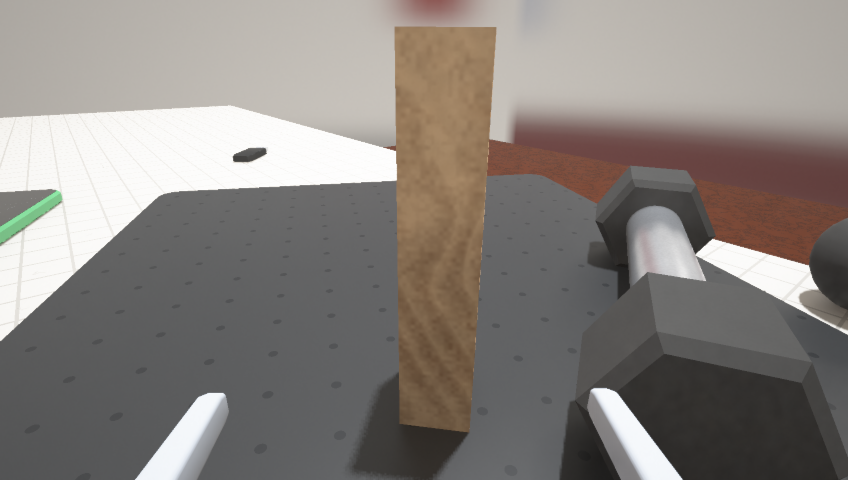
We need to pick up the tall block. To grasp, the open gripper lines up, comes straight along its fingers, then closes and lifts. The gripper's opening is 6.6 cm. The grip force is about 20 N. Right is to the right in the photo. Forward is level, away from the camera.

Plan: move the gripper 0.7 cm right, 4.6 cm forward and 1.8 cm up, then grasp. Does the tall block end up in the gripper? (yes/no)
yes
